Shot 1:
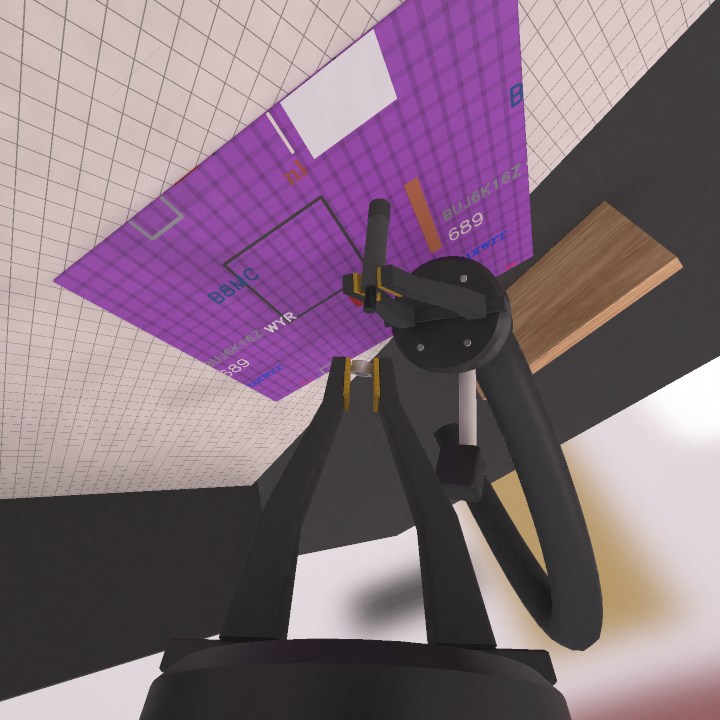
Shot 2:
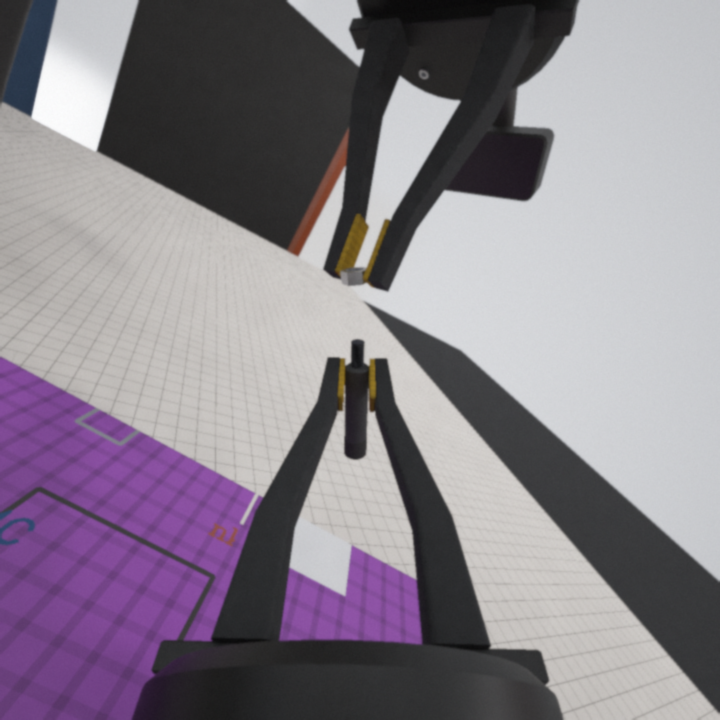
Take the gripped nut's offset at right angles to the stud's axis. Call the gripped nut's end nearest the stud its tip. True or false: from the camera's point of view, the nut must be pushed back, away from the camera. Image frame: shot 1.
False
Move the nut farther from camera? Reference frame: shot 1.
No
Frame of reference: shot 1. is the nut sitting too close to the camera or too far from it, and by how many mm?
too far from the camera, 1.8 mm
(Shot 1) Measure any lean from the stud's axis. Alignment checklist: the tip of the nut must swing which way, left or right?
left
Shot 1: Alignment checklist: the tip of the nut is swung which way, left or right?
right
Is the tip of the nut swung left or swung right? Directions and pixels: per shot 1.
It's swung right.
